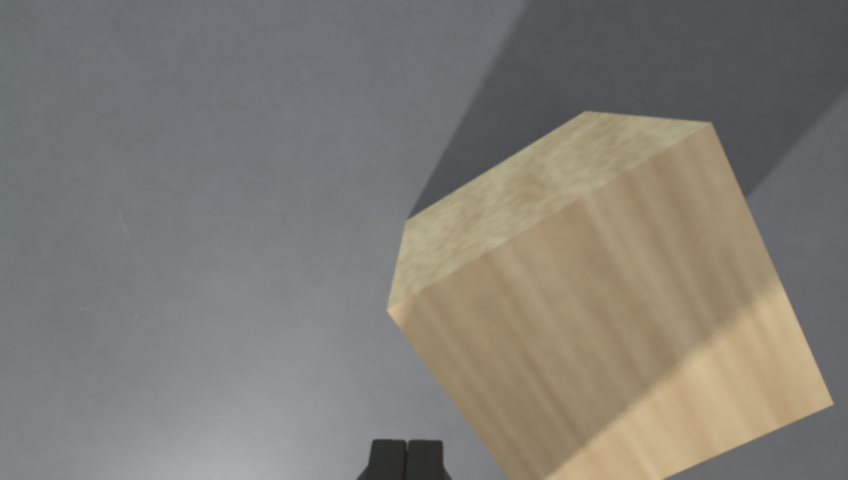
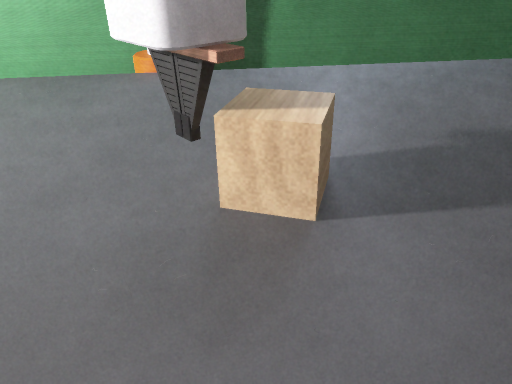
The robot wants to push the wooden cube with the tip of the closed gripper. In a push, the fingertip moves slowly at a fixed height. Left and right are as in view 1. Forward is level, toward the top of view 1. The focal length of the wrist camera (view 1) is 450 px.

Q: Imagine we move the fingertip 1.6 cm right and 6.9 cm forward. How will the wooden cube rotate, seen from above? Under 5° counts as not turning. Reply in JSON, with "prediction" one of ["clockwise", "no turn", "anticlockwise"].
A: {"prediction": "clockwise"}
